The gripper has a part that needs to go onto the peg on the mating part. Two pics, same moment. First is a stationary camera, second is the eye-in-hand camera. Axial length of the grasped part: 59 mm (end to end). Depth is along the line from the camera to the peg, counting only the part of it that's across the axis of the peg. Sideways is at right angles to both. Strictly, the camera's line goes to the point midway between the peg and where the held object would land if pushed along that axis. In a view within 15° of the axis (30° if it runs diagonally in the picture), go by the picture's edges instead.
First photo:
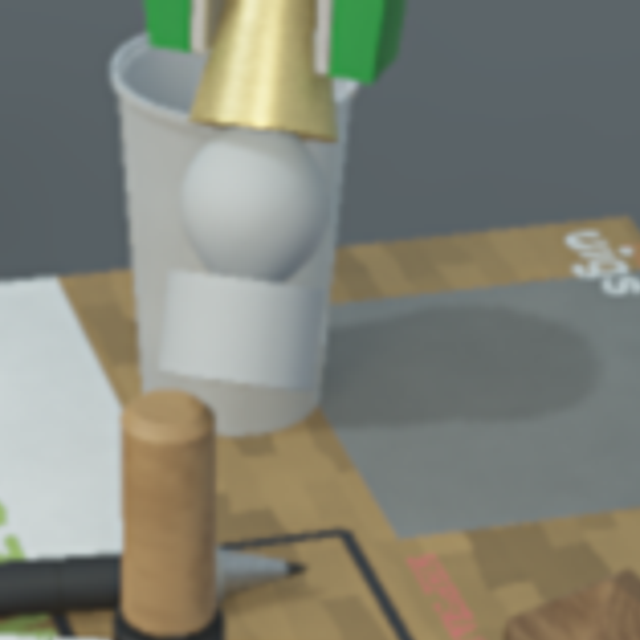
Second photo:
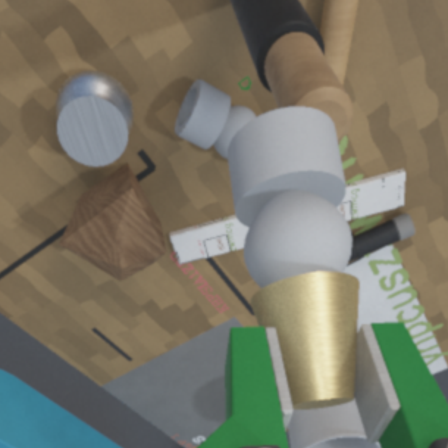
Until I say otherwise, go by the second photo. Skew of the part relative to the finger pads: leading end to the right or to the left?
left
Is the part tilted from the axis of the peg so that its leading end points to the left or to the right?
right
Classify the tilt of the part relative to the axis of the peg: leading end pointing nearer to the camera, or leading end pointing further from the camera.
nearer
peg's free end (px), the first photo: (167, 406)
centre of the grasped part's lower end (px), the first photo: (235, 382)
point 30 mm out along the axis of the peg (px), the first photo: (166, 217)
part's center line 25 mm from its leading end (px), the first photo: (254, 207)
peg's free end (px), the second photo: (322, 125)
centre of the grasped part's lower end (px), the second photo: (280, 144)
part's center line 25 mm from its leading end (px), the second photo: (296, 247)
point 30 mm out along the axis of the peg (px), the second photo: (358, 198)
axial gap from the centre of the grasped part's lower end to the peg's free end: 5.4 mm
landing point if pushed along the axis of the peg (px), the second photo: (276, 132)
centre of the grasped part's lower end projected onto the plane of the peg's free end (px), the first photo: (235, 414)
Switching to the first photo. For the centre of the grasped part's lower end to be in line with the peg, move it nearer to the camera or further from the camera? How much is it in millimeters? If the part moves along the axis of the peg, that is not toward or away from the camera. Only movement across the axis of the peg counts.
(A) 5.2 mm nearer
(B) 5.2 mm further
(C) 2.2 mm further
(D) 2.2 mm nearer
C
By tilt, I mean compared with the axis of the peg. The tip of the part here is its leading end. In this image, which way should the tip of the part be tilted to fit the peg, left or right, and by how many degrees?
Right, 6 degrees
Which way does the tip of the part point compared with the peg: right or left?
Left
